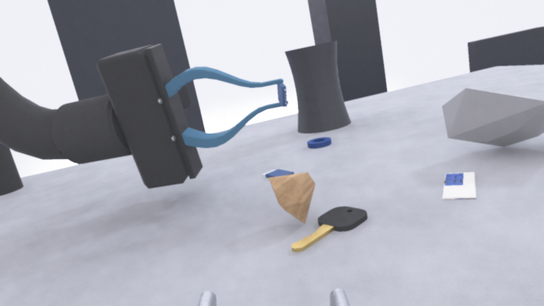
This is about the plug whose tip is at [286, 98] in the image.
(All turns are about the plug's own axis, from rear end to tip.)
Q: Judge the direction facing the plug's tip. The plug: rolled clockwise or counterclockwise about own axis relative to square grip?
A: clockwise
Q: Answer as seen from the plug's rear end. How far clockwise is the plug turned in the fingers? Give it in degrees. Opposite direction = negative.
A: -10
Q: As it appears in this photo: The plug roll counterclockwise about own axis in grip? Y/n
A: no
